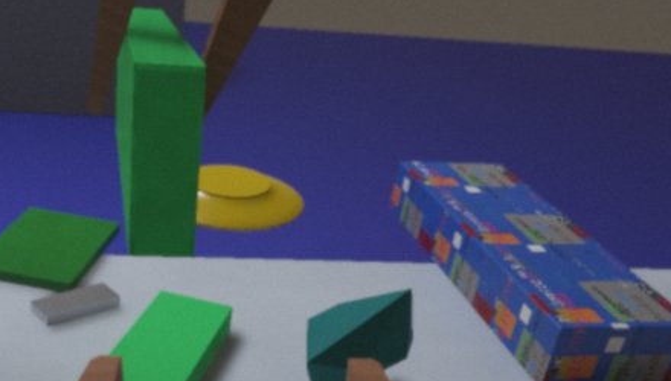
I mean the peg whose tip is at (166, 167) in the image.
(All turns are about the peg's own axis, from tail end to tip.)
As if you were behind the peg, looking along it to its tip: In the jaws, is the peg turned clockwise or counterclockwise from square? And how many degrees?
Clockwise, 17 degrees
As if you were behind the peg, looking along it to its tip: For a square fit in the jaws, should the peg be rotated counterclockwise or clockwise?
Counterclockwise
